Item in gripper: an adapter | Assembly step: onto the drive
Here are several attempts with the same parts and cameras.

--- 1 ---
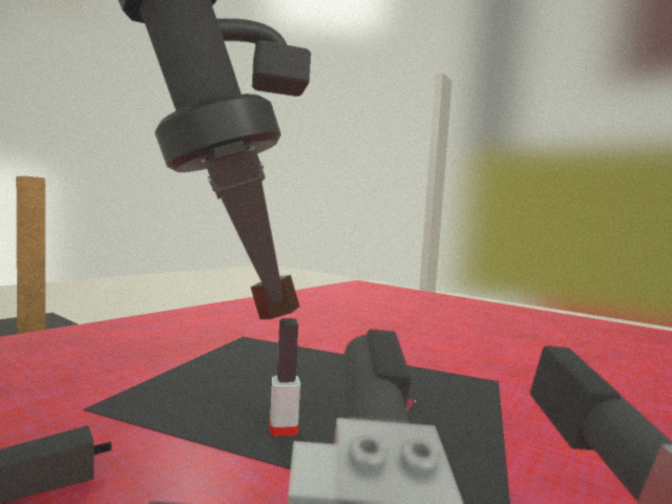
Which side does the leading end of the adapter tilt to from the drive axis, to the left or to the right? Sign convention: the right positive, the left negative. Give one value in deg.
19
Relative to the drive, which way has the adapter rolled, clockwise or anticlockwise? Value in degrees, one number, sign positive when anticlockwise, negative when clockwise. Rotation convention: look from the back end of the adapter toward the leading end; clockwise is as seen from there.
1
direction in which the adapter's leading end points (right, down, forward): [0.27, 0.96, 0.08]

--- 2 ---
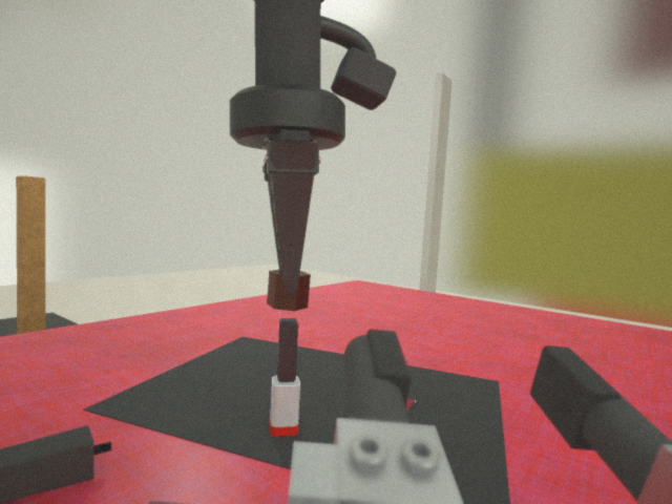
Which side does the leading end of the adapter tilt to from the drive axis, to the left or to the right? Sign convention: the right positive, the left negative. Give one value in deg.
-2
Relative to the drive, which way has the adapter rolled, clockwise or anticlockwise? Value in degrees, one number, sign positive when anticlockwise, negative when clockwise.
-13
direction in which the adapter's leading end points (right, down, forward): [-0.09, 0.99, 0.10]
